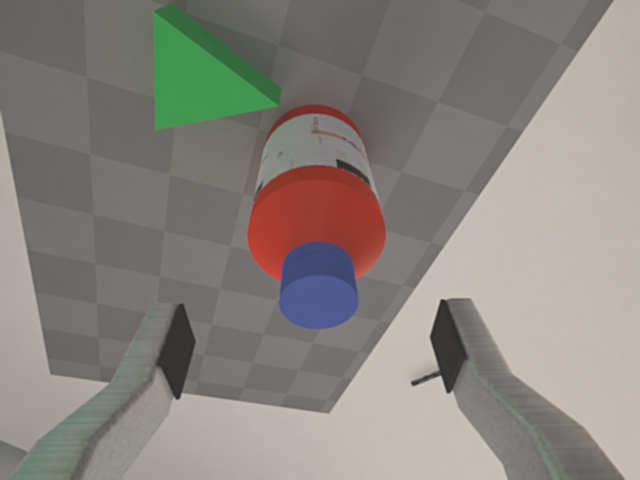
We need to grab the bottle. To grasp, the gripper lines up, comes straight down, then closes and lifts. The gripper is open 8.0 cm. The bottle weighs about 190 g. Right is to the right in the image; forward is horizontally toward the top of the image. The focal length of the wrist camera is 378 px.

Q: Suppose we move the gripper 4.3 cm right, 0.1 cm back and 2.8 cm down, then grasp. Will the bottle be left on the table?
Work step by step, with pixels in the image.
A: Open fingertips: (320, 263) and (524, 260)
Their height above the table: 10.1 cm
Way in: a finger hits the bottle at (320, 316).
Answer: Yes
